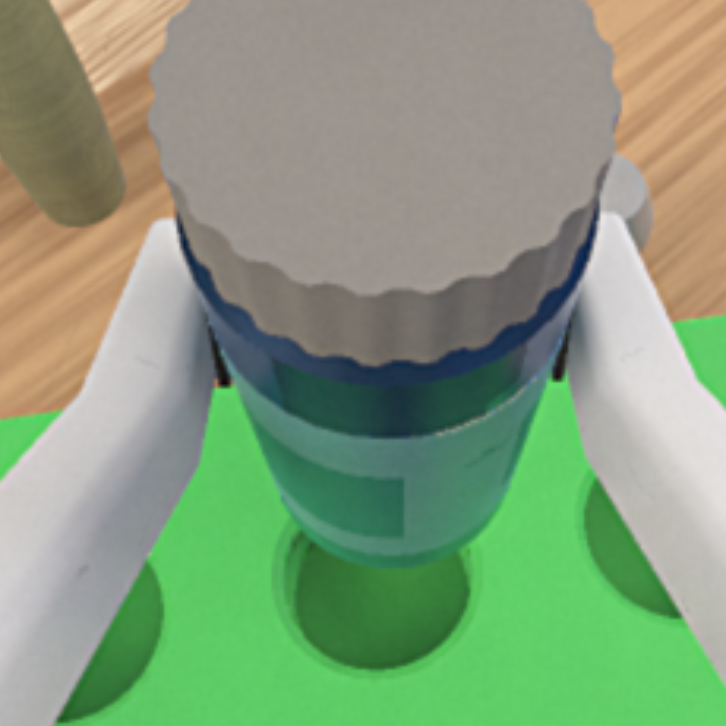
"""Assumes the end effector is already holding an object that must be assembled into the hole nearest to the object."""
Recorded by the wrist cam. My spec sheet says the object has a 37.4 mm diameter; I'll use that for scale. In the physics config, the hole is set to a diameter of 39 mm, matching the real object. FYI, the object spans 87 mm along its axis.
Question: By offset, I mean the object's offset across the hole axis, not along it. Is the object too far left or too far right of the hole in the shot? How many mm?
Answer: Right, 5 mm
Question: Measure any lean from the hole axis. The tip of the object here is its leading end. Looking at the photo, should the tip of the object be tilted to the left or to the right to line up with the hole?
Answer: To the right.
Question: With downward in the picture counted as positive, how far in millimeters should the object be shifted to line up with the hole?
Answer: +6 mm
